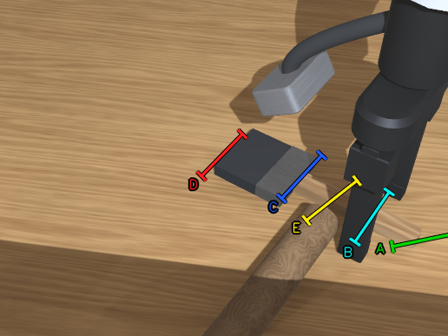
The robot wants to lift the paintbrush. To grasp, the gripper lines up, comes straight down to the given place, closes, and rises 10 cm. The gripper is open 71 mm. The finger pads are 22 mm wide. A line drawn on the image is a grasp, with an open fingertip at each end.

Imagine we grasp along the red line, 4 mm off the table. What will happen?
A finger hits the paintbrush on the way in.
